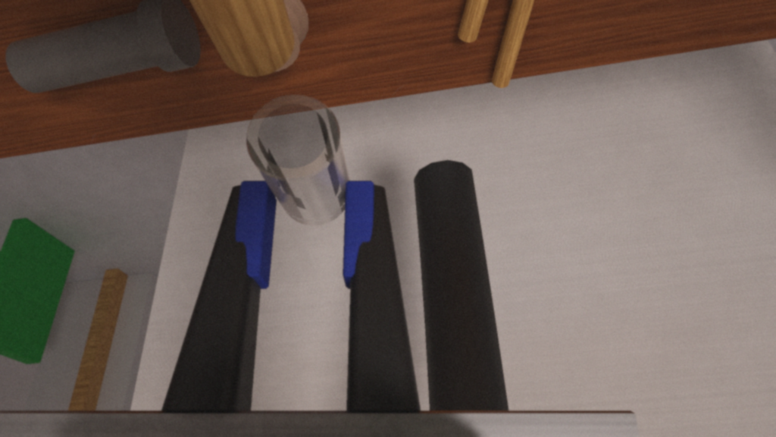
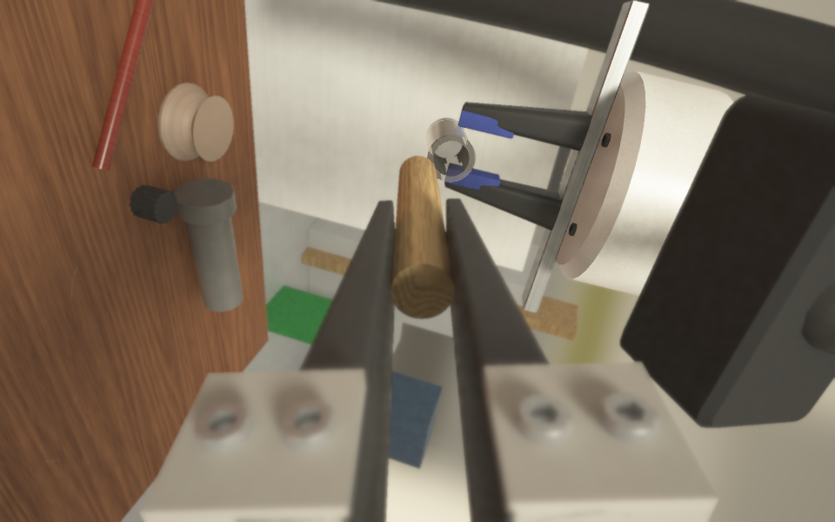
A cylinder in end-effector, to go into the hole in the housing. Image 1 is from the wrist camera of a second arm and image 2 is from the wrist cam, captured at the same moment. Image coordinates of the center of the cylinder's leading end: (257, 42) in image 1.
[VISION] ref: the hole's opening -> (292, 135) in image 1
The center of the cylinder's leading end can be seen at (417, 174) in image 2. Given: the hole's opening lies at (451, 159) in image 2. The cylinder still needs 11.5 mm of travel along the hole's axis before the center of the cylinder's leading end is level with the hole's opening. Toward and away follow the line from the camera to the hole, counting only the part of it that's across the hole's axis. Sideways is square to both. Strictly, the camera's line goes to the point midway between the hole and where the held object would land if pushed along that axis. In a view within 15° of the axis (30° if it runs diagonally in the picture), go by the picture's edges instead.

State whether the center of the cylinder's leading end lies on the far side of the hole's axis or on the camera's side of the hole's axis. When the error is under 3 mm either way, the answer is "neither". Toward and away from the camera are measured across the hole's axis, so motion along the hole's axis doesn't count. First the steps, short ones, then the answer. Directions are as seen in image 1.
Image 1: leading end at (257, 42), hole at (292, 135)
Image 2: leading end at (417, 174), hole at (451, 159)
Let g be the gap along the axis, d the offset away from image 1's camera, and s the offset to the right in image 1
s ≈ 0.2 mm
In image 1 it looks 15.8 mm out along the axis: 0.45 g + 0.9 d = 15.8
In image 2 it looks -11.9 mm across the axis (right is positive): -0.99 d + 0.1 s = -11.9
Solving: g = 11.0 mm, d = 12.0 mm
Answer: Far side
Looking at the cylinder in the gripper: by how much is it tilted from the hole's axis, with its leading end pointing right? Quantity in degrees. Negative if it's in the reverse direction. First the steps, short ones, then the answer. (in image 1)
Leading end at (257, 42)
10 mm back along its center line: (239, 2)
If it were straight, that would be at (240, 1)
The difference has a component of 0.9 px left
At about 6.98 px/mm, that's 0.9 / 6.98 = 0.1 mm
Its back end leans asin(0.1 / 10) = 1° that way, so its leading end points right
Answer: 1
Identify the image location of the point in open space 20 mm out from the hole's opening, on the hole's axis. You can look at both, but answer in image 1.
(268, 75)
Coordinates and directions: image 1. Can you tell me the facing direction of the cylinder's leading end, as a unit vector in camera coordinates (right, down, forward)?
[0.01, 0.27, 0.96]
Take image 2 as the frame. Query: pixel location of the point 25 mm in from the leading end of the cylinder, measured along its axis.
(418, 200)
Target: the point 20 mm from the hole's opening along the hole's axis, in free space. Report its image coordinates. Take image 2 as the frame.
(455, 175)
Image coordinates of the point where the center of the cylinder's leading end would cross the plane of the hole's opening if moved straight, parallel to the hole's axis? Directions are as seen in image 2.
(417, 164)
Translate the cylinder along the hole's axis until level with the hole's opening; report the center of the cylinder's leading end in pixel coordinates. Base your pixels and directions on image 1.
(271, 80)
